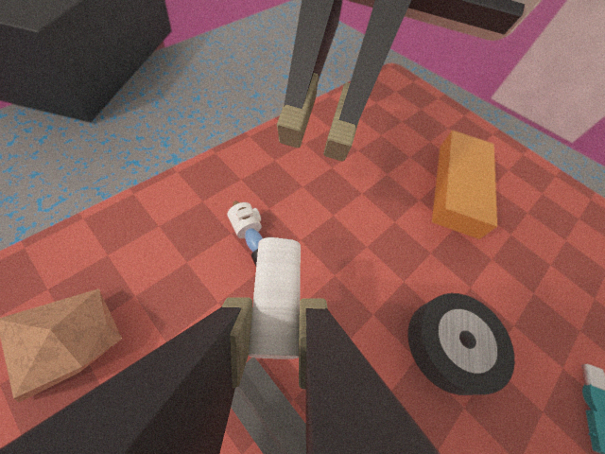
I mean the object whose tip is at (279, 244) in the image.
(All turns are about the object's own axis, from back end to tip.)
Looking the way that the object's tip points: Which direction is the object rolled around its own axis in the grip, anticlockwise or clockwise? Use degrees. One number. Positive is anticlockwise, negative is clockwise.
-11.9
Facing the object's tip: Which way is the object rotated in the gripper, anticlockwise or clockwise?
Anticlockwise
